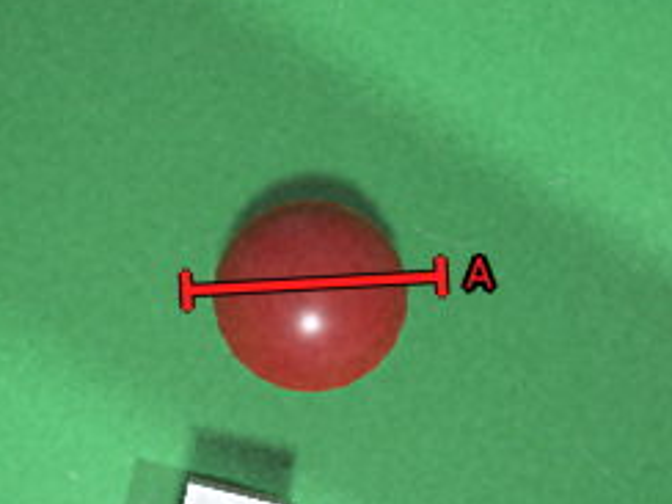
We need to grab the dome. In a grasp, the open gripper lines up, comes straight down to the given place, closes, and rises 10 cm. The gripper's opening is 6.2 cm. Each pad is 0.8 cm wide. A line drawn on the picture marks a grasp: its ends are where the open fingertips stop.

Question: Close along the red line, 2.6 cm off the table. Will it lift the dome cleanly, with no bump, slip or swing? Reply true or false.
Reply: false
